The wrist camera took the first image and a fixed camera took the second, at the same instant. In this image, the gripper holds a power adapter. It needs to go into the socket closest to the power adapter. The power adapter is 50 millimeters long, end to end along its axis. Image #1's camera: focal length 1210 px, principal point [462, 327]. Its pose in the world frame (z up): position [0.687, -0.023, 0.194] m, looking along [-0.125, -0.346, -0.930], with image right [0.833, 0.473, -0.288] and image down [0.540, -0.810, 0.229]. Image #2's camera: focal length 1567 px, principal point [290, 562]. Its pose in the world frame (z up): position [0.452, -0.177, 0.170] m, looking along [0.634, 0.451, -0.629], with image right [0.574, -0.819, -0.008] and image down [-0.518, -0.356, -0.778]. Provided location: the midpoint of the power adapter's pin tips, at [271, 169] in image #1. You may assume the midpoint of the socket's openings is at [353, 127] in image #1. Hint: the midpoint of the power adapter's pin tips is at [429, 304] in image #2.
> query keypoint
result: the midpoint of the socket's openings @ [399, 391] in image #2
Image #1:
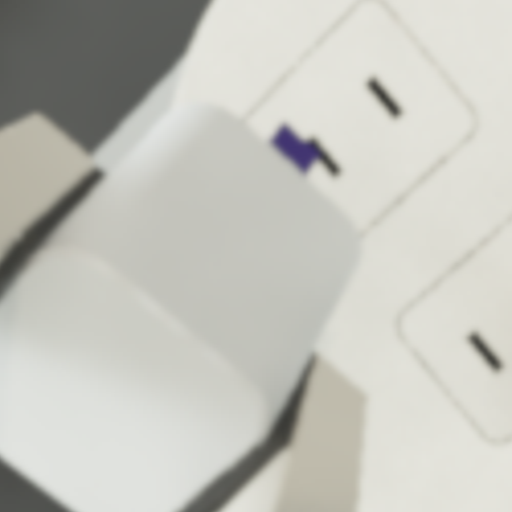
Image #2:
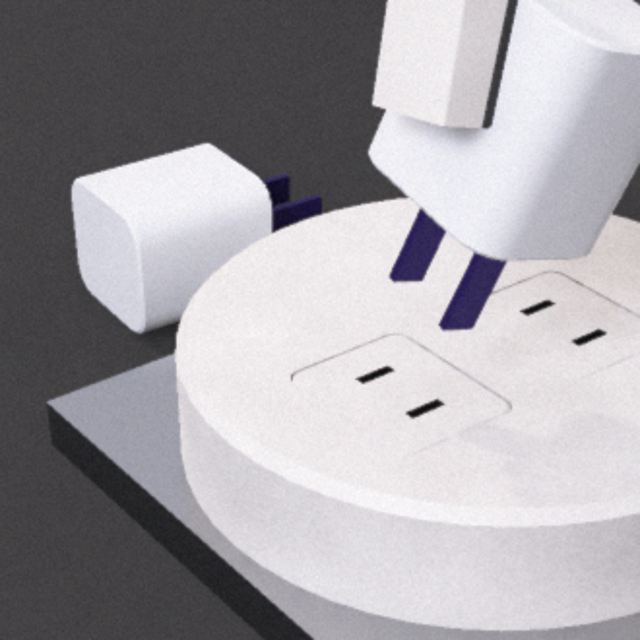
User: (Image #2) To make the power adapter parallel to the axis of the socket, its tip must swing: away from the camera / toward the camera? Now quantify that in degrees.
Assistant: away, 3°
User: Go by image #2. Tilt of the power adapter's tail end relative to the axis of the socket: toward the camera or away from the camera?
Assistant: away
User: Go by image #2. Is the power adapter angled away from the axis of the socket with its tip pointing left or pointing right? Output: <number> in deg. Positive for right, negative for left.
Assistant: -21
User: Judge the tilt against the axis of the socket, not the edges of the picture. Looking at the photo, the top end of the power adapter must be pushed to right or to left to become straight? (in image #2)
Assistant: left
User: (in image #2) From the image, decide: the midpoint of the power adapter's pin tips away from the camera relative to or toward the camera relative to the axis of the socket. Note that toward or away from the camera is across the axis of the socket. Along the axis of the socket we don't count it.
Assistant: toward
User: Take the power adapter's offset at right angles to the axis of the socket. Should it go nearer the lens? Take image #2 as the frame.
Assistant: No
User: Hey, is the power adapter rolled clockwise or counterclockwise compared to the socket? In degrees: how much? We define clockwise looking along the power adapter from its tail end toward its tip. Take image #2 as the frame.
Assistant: 0°
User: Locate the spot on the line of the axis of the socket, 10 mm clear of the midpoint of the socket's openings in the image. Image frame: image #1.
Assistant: [325, 133]
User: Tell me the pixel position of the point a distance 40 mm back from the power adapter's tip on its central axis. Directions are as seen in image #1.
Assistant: [138, 348]
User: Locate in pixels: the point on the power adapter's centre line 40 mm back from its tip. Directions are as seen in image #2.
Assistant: [547, 63]
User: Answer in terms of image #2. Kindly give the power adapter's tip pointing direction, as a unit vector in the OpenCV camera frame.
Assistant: [-0.36, 0.74, 0.57]
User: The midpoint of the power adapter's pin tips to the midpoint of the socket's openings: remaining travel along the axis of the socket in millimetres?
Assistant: 18.5 mm
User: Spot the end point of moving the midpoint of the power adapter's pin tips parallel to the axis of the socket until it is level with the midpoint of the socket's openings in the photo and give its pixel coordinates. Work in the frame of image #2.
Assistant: [423, 406]
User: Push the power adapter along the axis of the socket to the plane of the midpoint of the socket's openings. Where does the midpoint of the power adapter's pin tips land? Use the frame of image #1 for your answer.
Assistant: [327, 155]
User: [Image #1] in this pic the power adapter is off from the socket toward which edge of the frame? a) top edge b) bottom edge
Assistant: b
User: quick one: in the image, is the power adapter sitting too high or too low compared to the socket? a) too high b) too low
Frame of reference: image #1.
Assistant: b
